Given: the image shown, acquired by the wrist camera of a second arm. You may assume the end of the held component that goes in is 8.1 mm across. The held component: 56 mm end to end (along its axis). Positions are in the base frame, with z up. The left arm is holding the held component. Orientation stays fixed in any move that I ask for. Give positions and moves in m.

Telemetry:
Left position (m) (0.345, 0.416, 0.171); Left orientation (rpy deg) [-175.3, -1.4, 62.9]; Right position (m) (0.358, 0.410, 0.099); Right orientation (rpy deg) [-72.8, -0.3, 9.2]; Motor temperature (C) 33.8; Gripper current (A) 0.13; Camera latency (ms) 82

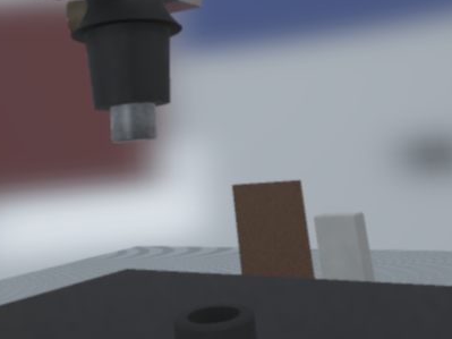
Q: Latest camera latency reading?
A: 82 ms
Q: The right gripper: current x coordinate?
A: 0.358
